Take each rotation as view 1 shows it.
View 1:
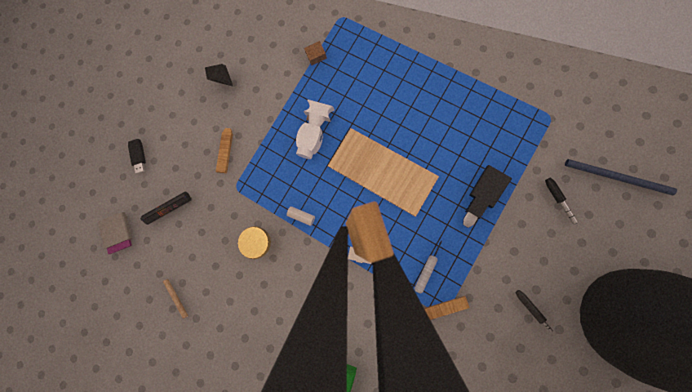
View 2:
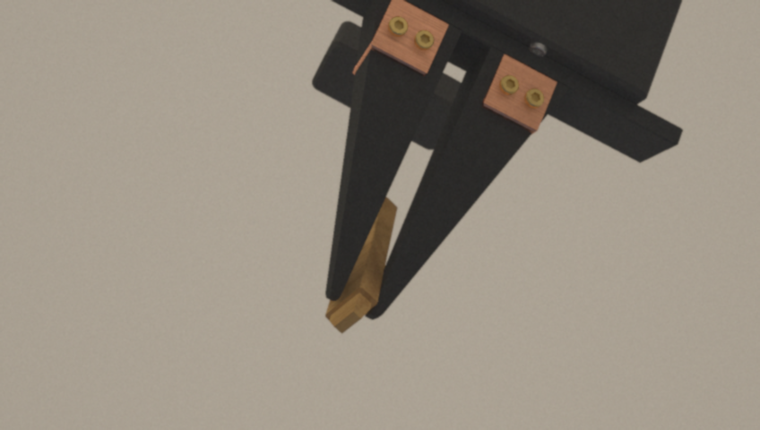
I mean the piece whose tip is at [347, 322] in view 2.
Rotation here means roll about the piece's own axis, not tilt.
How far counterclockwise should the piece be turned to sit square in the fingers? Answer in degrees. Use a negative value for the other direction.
-19

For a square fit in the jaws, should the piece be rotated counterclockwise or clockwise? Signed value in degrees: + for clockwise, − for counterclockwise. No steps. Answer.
19

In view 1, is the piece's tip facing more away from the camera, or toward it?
Away
